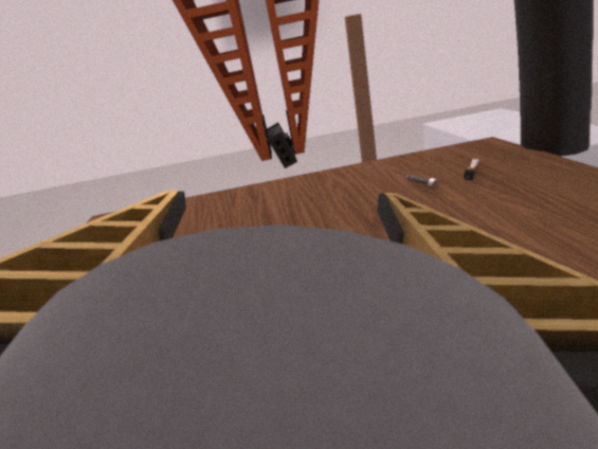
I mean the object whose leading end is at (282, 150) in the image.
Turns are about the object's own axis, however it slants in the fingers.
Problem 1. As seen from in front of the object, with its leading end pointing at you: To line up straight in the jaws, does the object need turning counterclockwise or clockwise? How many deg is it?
Clockwise, 17.8°

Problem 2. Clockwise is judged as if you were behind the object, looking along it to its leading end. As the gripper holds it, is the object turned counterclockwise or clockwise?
Clockwise
